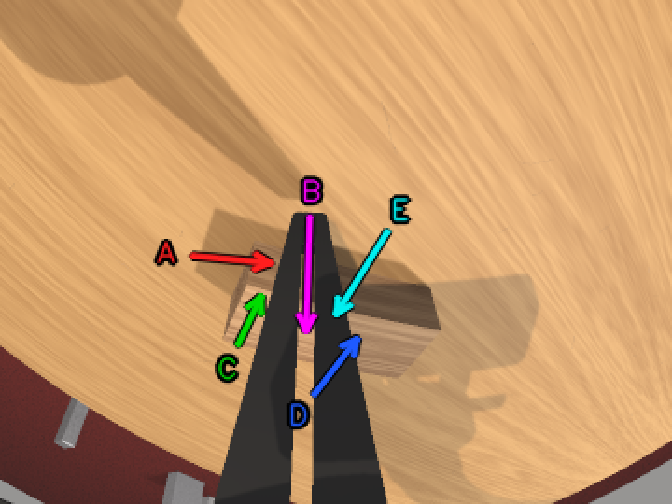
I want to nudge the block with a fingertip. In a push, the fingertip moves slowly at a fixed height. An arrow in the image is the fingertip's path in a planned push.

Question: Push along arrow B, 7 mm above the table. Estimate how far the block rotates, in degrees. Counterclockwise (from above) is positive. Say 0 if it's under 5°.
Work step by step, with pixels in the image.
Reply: The push goes from [309, 216] to [306, 330].
In the image, it goes mostly down.
The center of mass is at [330, 316]. Projected to the push's height, it's at [330, 307].
The push's line passes left of the center of mass.
Pushing down, left of the center of mass, turns it counterclockwise.
Answer: 42
